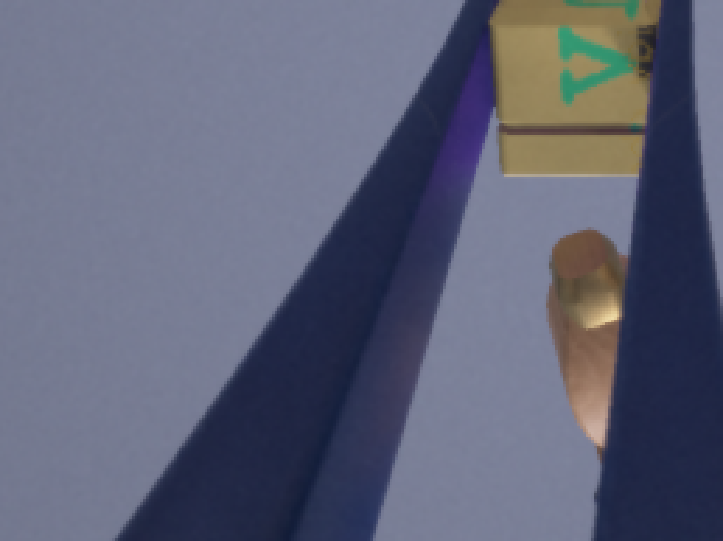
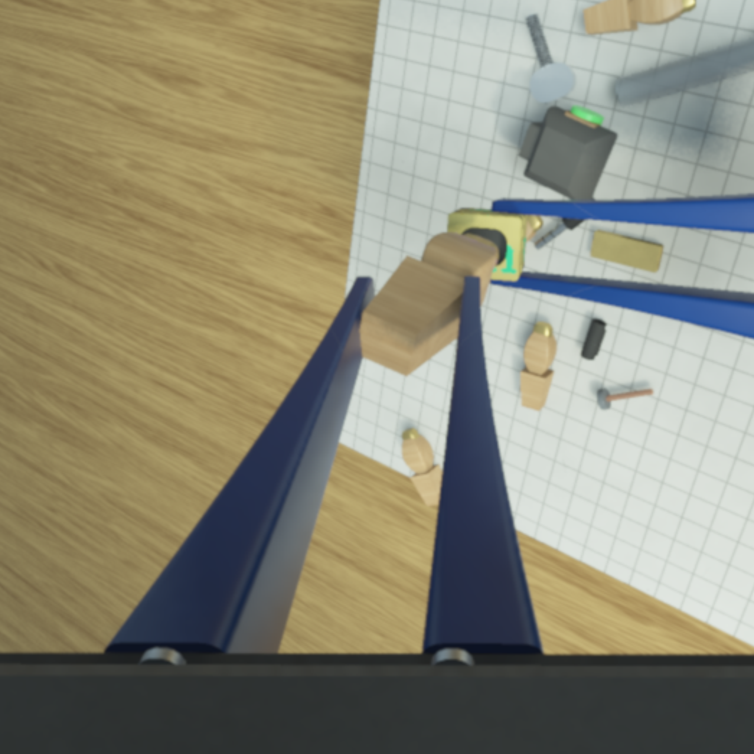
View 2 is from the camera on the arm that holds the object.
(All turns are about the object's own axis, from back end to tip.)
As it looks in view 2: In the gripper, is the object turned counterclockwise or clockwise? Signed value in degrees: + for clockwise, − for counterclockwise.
16
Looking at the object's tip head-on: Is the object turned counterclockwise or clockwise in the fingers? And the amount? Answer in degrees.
counterclockwise, 16°
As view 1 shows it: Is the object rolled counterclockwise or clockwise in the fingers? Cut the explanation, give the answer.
counterclockwise
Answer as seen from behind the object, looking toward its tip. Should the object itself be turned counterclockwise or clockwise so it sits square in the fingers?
counterclockwise
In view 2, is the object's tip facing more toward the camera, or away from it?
away
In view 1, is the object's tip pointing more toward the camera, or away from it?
toward
